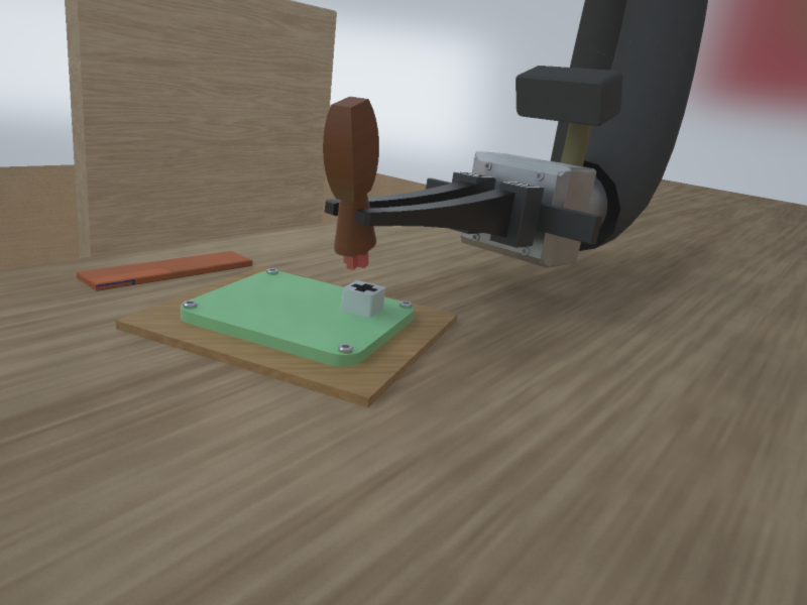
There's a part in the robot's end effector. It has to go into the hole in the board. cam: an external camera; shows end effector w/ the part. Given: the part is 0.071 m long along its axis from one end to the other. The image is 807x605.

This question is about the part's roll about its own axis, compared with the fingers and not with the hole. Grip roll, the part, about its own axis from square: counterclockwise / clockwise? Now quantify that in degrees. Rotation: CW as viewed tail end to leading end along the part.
17° counterclockwise
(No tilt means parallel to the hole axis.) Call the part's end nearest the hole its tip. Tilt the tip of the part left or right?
Left
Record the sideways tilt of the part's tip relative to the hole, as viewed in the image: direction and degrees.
Right, 6°
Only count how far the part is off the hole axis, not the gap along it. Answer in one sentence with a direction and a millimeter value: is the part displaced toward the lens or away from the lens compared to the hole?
It is displaced 9.3 mm toward the lens.
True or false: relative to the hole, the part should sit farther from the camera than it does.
True
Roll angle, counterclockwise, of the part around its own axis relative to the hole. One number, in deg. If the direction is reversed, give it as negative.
-3
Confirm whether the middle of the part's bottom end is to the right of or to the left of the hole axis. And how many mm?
4.8 mm left
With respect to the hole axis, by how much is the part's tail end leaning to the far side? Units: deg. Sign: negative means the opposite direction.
-13
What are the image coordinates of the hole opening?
(364,287)
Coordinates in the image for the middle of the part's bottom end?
(356,264)
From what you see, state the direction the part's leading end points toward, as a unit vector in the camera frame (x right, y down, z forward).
[-0.01, 0.84, 0.54]
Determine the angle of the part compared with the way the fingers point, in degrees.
106
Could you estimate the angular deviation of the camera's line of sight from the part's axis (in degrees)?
61
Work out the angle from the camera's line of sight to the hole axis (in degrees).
72
